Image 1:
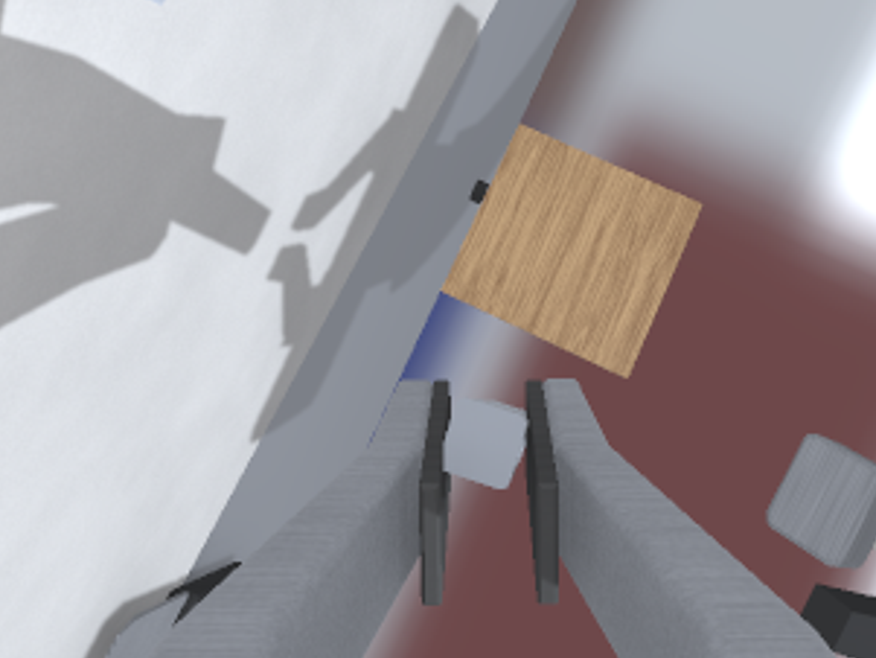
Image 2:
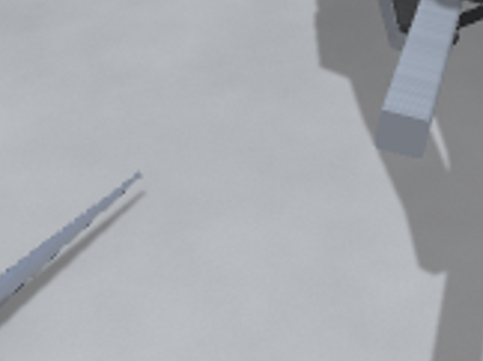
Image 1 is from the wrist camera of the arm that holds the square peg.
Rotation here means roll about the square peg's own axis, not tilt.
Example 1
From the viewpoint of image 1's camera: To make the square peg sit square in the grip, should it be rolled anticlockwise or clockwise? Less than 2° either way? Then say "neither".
Anticlockwise
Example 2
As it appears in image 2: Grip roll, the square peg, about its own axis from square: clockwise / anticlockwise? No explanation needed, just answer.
Anticlockwise
